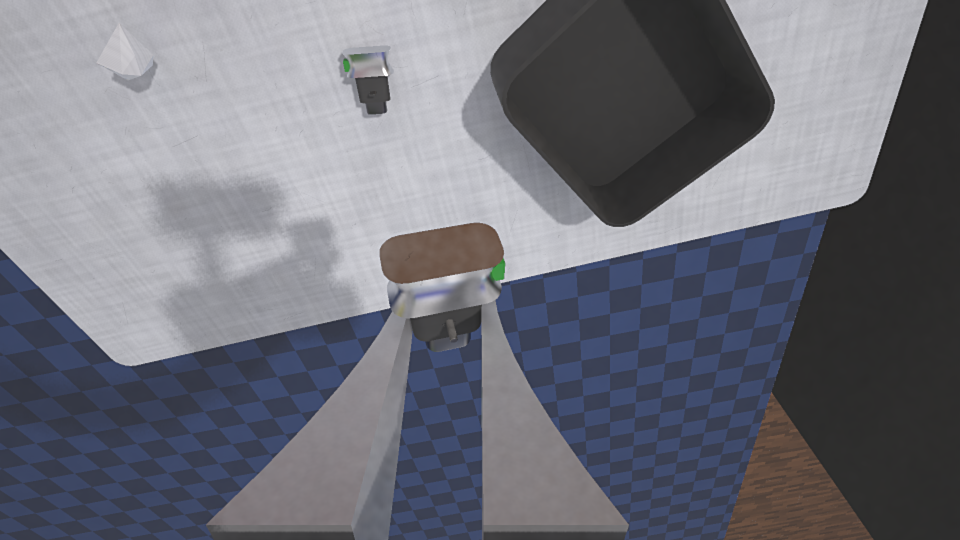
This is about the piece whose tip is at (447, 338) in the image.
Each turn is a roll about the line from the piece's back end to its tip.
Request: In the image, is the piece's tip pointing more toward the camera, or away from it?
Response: away

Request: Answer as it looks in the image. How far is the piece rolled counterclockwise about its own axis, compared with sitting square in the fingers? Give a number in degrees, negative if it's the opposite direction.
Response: +14.1

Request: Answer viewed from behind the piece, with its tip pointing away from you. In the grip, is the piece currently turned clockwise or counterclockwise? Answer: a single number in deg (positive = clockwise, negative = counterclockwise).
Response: -14.1

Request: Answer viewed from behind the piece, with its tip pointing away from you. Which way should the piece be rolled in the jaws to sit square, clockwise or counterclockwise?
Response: clockwise

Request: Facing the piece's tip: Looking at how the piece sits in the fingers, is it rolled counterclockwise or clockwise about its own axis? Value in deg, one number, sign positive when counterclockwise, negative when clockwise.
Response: -14.1
